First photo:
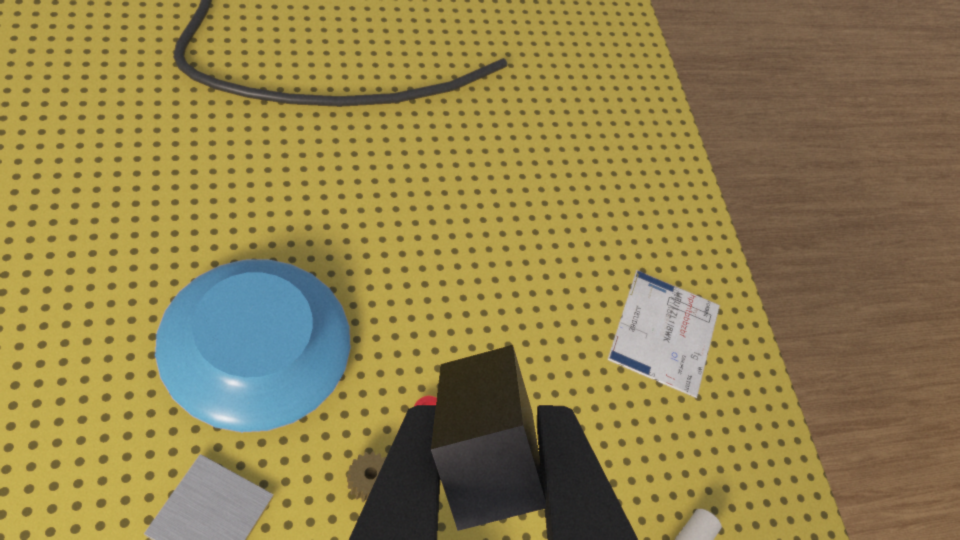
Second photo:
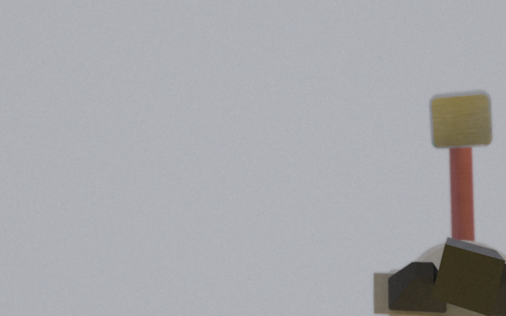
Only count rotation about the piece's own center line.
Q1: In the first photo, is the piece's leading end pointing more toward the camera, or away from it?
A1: away
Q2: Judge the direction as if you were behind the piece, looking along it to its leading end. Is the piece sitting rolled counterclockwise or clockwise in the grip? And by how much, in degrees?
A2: 16° counterclockwise
